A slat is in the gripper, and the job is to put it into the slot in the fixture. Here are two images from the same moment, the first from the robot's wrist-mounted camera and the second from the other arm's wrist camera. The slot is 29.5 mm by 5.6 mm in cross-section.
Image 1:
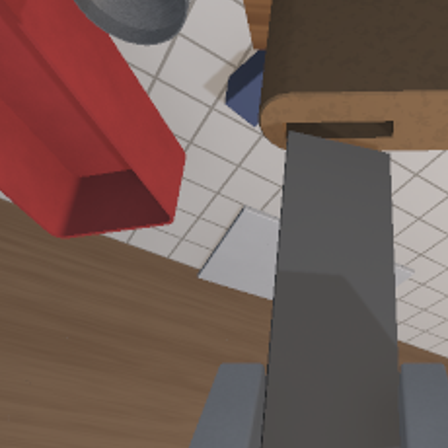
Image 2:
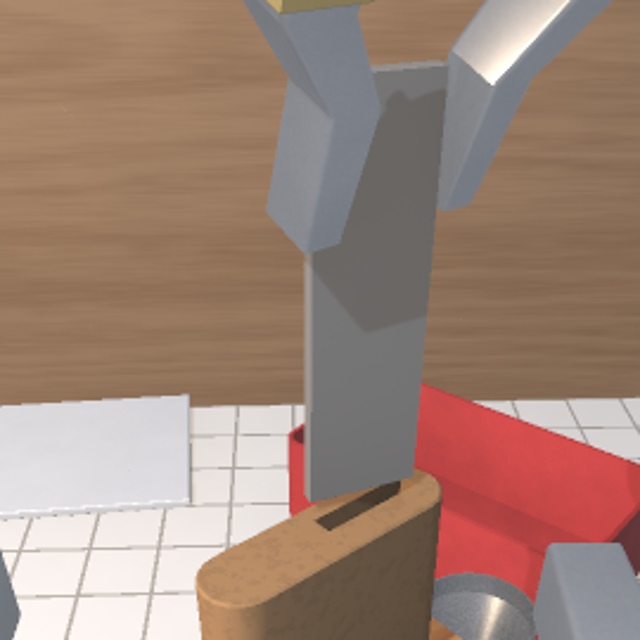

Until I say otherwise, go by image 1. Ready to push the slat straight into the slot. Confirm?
Not yet. Roll the slat 17.2° anticlockwise, as seen from its tail end. Move the slat 2.5 mm toward the viewer. Then slide it straight in.
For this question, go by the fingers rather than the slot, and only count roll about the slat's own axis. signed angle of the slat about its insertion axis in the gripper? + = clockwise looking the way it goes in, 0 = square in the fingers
+15.7°
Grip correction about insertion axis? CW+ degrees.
-15.7°
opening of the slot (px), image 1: [338, 130]
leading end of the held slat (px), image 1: [339, 147]
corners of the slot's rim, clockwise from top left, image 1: [282, 122], [393, 121], [392, 137], [285, 139]
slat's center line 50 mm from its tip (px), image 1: [335, 304]
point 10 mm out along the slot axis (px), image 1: [337, 157]
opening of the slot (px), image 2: [366, 502]
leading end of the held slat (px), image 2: [359, 486]
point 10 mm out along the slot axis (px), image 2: [367, 468]
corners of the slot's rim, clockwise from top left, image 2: [313, 520], [400, 474], [416, 484], [328, 531]
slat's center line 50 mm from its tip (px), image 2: [367, 299]
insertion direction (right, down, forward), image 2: [0.00, 0.81, 0.59]
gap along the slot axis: 3.5 mm
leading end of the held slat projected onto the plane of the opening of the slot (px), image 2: [359, 497]
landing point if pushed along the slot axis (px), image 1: [339, 137]
